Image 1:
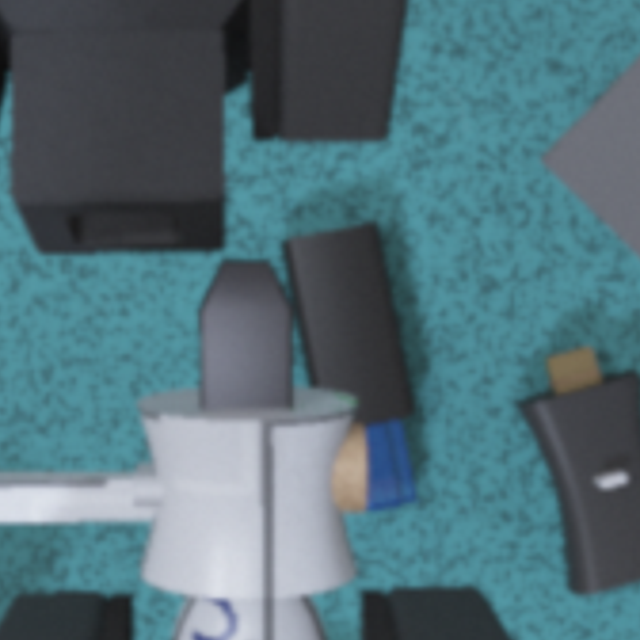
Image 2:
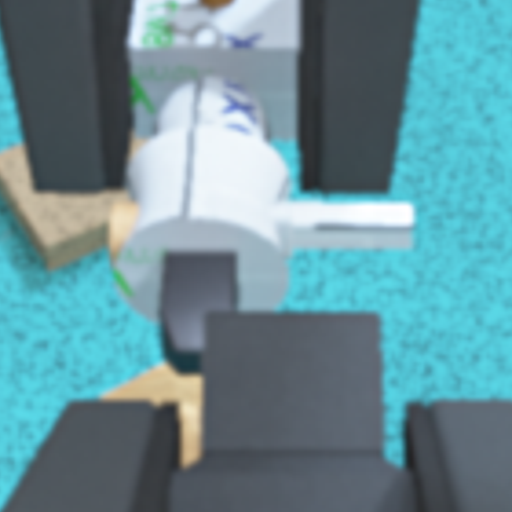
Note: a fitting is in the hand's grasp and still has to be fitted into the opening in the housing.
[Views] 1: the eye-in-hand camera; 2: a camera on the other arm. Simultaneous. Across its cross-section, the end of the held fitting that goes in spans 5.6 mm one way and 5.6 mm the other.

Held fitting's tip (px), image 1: (245, 260)
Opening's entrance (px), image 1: (124, 229)
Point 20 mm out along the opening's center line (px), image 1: (125, 584)
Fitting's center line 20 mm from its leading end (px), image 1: (248, 584)
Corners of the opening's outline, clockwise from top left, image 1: (65, 215), (177, 213), (181, 242), (75, 244)
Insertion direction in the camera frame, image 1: [-0.01, -0.97, 0.23]
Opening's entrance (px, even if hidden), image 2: (292, 343)
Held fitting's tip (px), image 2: (195, 363)
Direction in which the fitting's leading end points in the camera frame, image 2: [0.00, 0.63, -0.78]
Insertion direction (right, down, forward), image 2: [0.00, 0.85, -0.53]
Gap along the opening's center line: 0.6 mm
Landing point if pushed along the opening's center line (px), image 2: (195, 371)
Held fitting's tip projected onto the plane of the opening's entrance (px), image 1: (245, 250)

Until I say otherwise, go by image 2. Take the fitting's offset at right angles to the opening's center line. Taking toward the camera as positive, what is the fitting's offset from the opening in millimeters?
-5.3 mm

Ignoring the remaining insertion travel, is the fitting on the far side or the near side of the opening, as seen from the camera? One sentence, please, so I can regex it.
It is on the far side.

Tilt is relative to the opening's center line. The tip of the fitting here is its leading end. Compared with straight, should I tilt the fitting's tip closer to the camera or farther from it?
Farther from the camera.

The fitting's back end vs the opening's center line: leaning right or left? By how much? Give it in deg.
Right, 0.9°
